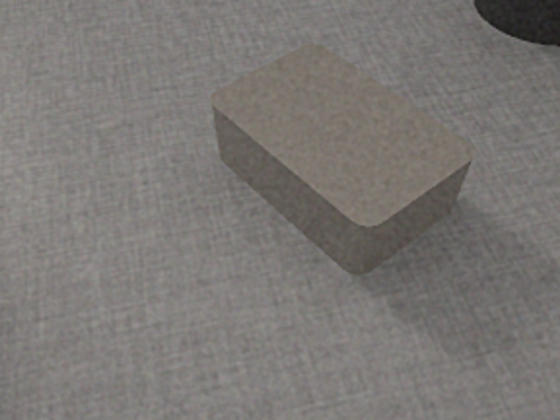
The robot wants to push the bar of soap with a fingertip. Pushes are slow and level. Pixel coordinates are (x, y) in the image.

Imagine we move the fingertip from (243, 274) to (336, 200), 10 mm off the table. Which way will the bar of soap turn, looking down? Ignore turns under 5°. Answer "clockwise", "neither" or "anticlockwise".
anticlockwise
